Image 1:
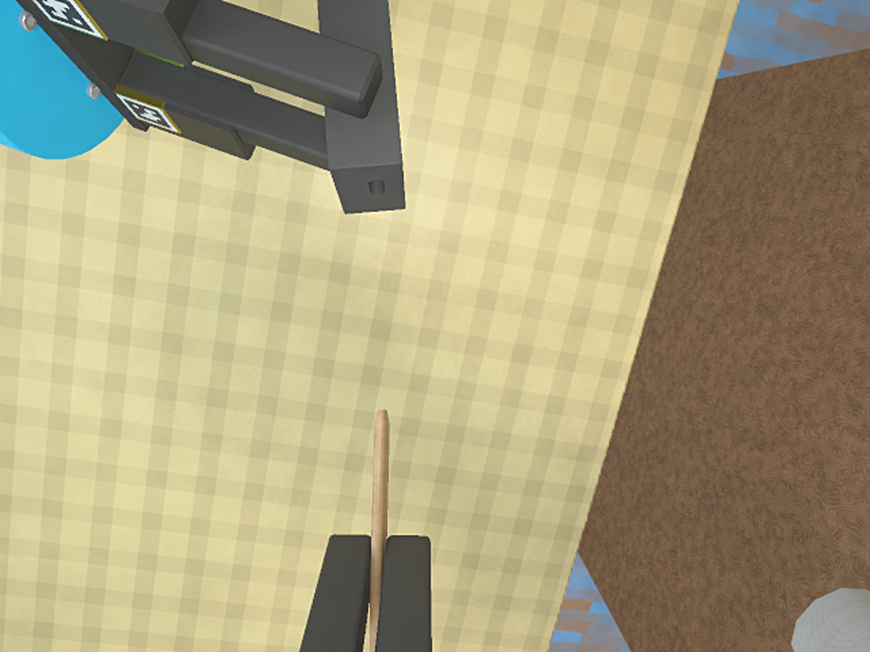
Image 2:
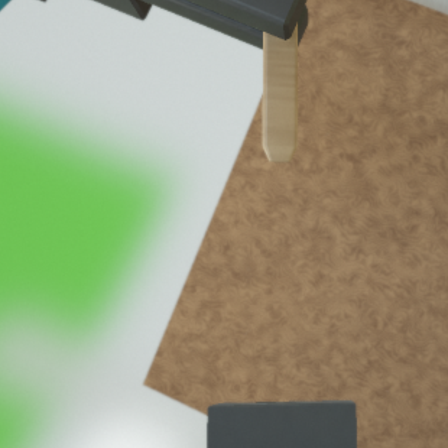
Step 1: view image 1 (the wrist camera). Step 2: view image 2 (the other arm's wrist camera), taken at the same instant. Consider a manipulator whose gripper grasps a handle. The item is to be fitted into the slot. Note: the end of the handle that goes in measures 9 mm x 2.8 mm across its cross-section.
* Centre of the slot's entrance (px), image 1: (376, 187)
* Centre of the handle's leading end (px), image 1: (382, 409)
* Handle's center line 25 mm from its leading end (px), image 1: (380, 510)
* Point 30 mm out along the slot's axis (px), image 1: (385, 294)
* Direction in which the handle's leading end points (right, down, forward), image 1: [0.02, -0.99, 0.17]
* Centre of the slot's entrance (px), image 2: (275, 402)
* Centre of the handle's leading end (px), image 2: (279, 161)
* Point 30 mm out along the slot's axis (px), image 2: (275, 279)
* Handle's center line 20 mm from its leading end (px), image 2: (280, 85)
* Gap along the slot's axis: 60 mm
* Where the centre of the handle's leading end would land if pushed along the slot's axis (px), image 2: (279, 402)
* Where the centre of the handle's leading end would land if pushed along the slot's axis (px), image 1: (365, 190)

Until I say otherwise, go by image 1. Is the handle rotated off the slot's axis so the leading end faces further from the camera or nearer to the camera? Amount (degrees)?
1° nearer

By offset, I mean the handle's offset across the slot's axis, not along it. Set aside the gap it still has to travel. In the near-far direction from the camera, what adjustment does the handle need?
Move it nearer the camera.

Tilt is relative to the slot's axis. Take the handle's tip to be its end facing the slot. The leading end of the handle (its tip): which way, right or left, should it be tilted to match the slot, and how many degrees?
Left, 6°

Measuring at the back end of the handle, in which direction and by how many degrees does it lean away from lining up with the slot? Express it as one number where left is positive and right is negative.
+6°

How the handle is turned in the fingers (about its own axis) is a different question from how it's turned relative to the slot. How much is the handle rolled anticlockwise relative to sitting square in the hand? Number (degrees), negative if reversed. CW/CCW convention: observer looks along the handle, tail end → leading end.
7

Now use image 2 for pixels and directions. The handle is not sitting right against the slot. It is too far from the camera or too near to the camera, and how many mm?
Too near to the camera, by 3 mm.

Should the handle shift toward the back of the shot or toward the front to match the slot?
Toward the back
